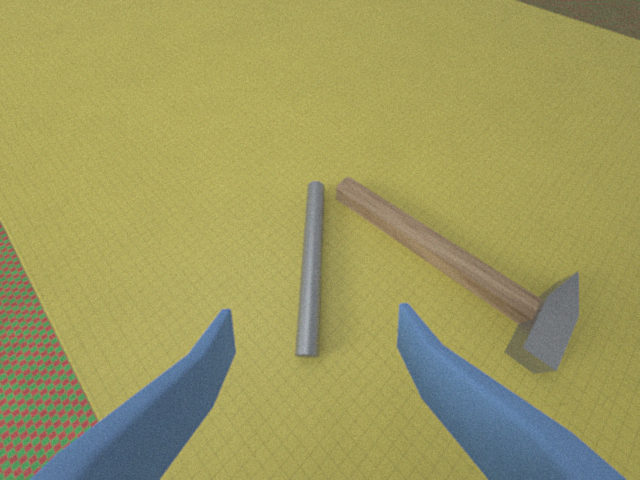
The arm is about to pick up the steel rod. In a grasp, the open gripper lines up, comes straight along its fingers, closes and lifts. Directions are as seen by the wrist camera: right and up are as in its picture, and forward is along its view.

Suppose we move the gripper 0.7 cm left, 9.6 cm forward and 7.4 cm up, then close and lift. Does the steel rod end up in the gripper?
No

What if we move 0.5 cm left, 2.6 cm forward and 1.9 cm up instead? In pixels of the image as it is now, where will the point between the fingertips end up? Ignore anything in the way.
[306, 277]

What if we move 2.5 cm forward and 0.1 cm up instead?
[317, 312]

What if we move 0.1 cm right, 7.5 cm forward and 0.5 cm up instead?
[319, 287]

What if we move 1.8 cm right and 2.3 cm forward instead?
[352, 314]
